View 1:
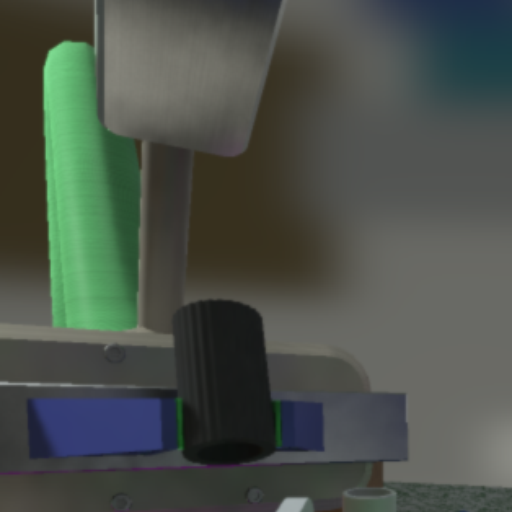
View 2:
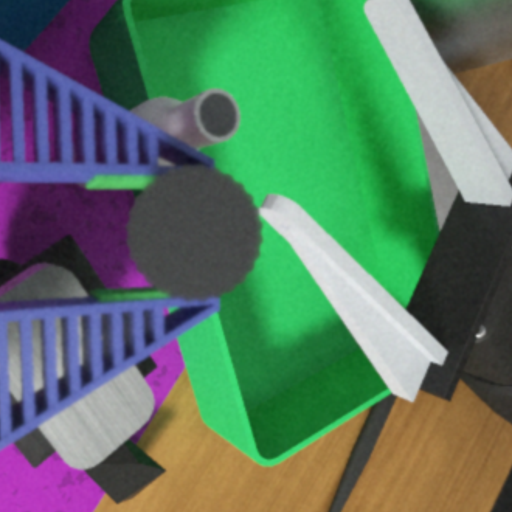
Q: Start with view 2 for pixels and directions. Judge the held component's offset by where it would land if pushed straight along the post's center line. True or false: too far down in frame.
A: True
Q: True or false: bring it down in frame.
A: False
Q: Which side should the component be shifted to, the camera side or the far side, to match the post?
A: The far side, 16.5 mm.
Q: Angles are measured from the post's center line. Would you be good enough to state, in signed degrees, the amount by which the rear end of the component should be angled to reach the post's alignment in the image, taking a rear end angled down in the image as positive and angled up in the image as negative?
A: +7°
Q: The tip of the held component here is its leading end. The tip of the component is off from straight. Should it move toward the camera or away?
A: toward
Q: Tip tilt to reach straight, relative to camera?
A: 25° toward the camera.
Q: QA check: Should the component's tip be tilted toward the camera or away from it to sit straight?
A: The tip should be tilted 25° toward the camera.
